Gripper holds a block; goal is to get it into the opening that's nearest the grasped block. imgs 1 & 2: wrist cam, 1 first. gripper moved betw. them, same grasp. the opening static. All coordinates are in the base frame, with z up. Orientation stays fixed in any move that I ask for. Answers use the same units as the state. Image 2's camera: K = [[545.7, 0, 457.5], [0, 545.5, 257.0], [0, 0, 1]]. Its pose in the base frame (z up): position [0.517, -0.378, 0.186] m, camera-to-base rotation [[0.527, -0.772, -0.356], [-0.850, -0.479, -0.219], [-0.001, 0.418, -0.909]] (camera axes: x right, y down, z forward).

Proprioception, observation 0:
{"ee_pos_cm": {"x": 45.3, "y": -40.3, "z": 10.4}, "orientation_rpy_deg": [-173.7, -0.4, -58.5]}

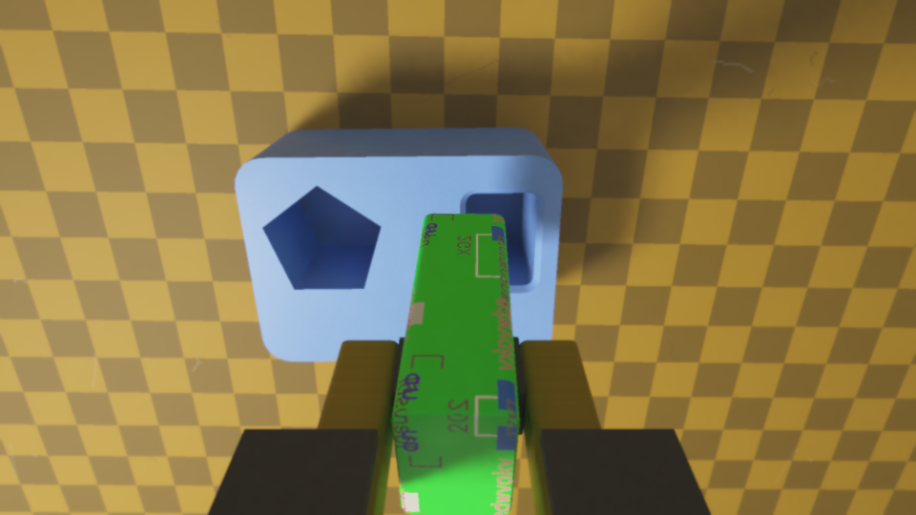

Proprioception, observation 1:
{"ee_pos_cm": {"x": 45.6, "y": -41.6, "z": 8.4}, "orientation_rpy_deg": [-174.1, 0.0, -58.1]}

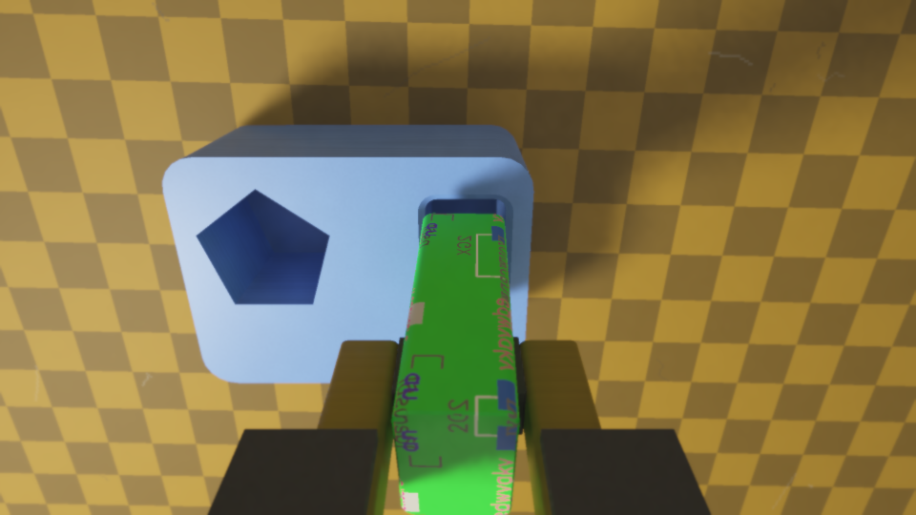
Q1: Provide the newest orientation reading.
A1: [-174.1, 0.0, -58.1]

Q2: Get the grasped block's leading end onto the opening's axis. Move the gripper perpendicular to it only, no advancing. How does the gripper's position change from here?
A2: {"x": 0.0, "y": -0.1, "z": 0.0}

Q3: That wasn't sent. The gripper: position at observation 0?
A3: {"x": 45.3, "y": -40.3, "z": 10.4}

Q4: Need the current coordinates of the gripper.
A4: {"x": 45.6, "y": -41.6, "z": 8.4}
